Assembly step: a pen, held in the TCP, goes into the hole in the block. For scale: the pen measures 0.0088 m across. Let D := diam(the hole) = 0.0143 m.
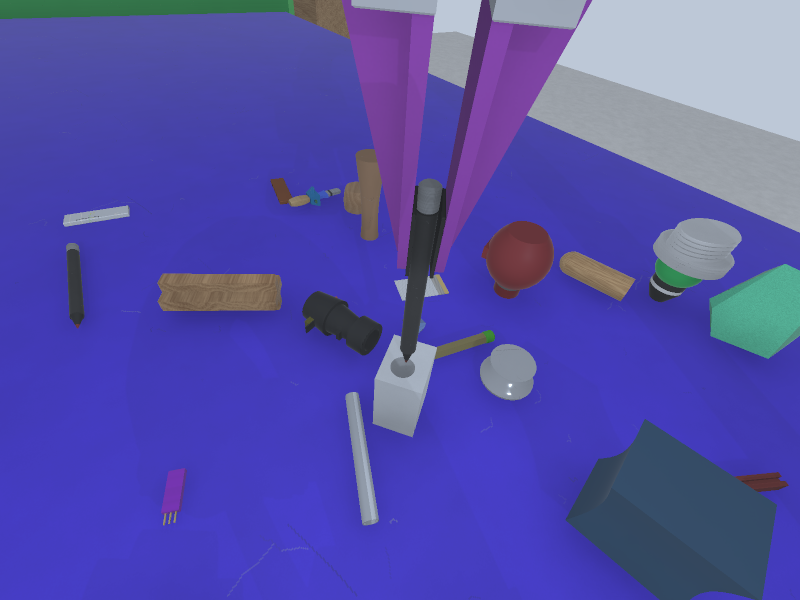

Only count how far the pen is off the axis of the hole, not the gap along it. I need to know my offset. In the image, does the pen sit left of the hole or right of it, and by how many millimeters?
Right of it, 1.4 mm
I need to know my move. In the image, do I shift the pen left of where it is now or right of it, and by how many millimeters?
Left of it, 1.4 mm
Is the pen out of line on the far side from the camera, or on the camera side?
On the far side from the camera, 3.0 mm.
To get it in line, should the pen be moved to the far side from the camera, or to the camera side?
To the camera side, 3.0 mm.
